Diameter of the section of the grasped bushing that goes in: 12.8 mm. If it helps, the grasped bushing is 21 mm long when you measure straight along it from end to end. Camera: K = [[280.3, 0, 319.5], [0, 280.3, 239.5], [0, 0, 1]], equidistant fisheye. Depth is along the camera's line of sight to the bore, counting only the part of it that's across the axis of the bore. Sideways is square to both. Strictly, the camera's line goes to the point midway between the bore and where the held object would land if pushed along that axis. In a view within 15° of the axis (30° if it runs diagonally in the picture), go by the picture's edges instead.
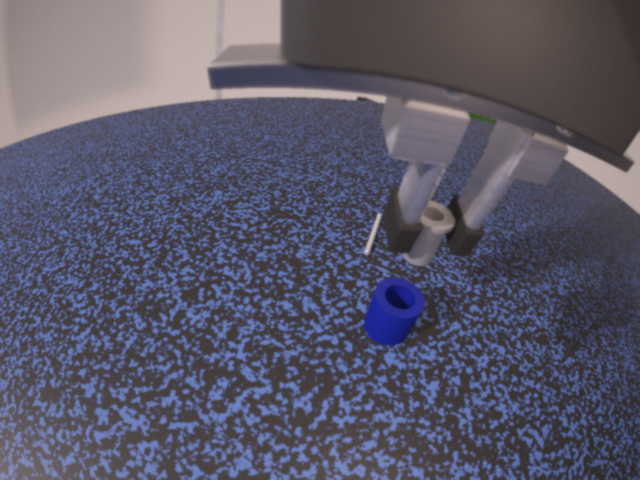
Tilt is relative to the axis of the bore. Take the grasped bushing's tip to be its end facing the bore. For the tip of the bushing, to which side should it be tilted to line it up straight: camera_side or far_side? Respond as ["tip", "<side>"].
["tip", "camera_side"]

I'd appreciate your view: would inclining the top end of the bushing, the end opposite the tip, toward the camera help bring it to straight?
No

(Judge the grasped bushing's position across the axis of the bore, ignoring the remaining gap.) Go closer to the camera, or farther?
Closer.

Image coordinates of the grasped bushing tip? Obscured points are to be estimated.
(416, 254)

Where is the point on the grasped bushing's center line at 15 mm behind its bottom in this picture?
(428, 226)

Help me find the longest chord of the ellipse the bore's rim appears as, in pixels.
32

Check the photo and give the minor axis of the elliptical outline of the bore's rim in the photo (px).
23

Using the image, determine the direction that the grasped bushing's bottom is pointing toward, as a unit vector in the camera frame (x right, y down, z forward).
[-0.06, 0.74, 0.67]

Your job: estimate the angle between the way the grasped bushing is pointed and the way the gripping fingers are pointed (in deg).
12

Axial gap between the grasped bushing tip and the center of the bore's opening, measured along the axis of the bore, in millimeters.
24.4 mm

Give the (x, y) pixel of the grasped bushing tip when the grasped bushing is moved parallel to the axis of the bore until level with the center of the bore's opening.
(400, 294)
